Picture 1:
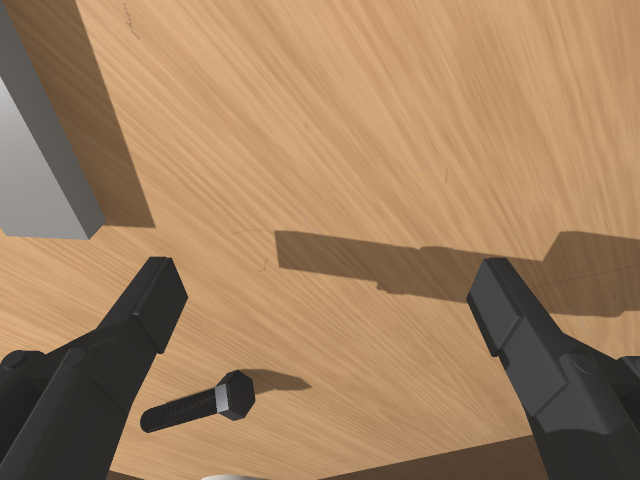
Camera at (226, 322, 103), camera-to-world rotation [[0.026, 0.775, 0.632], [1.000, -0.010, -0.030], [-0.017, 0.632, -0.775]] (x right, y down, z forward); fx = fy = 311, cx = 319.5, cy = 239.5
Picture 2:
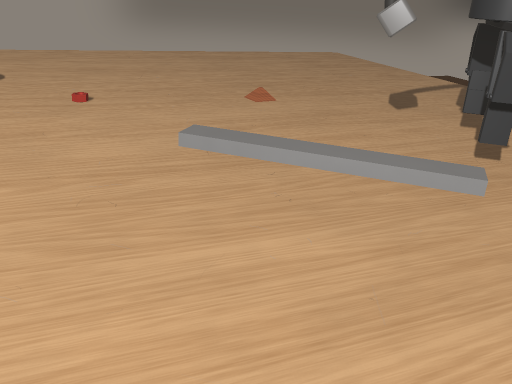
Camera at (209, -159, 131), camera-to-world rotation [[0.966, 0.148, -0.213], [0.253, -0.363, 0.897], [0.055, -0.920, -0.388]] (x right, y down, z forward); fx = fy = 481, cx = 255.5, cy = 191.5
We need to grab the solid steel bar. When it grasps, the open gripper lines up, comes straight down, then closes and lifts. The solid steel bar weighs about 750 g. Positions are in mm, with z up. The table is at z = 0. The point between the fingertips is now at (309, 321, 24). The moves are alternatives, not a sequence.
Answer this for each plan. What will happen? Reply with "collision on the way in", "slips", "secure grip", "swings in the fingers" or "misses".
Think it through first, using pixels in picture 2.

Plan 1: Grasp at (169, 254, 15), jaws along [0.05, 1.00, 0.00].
Open fingertips: (310, 153) and (332, 122)
Their height above the table: 15 mm
Way in: clear.
Between the pads: nothing. They close 3 mm short of it.
Answer: misses

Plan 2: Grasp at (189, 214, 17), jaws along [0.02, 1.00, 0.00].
Open fingertips: (333, 170) and (349, 132)
Their height above the table: 17 mm
Way in: clear.
Between the pads: nothing. They close 5 mm short of it.
Answer: misses

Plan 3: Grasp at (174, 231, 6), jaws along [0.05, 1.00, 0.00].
Open fingertips: (312, 174) and (334, 138)
Their height above the table: 6 mm
Way in: clear.
The fingers overlap it by 6 mm from their tips.
Width at the pads: 30 mm
Once gripped, the pads press on it head-on.
Weight: about 750 g
Center of mass: (322, 156), 1 mm horizontally from the middle of where it's gripped
The pads can hold that.
Answer: secure grip

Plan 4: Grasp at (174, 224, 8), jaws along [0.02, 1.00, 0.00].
Open fingertips: (312, 176) and (331, 137)
Their height above the table: 8 mm
Way in: clear.
The fingers overlap it by 5 mm from their tips.
Width at the pads: 31 mm
Once gripped, the pads press on it head-on.
Weight: about 750 g
Center of mass: (322, 156), 1 mm horizontally from the middle of where it's gripped
The pads can hold that.
Answer: secure grip

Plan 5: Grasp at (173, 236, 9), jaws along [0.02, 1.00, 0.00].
Open fingertips: (313, 169) and (332, 133)
Their height above the table: 9 mm
Way in: clear.
The fingers overlap it by 4 mm from their tips.
Width at the pads: 31 mm
Once gripped, the pads press on it head-on.
Weight: about 750 g
Center of mass: (322, 156), 0 mm horizontally from the middle of where it's gripped
The pads can hold that.
Answer: secure grip

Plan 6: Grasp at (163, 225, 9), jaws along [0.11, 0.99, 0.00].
Open fingertips: (291, 170) and (324, 135)
Their height above the table: 9 mm
Way in: clear.
The fingers overlap it by 3 mm from their tips.
Width at the pads: 31 mm
Once gripped, the pads press on it head-on.
Weight: about 750 g
Center of mass: (322, 156), 11 mm horizontally from the middle of where it's gripped
The pads can hold that.
Answer: secure grip

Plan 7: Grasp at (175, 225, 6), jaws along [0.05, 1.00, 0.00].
Open fingertips: (311, 177) and (334, 139)
Their height above the table: 6 mm
Way in: clear.
The fingers overlap it by 6 mm from their tips.
Width at the pads: 31 mm
Once gripped, the pads press on it head-on.
Weight: about 750 g
Center of mass: (322, 156), 2 mm horizontally from the middle of where it's gripped
The pads can hold that.
Answer: secure grip

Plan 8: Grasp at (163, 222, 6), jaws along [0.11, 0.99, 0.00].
Open fingertips: (290, 176) and (324, 139)
Their height above the table: 6 mm
Way in: clear.
The fingers overlap it by 7 mm from their tips.
Width at the pads: 31 mm
Once gripped, the pads press on it head-on.
Weight: about 750 g
Center of mass: (322, 156), 10 mm horizontally from the middle of where it's gripped
The pads can hold that.
Answer: secure grip
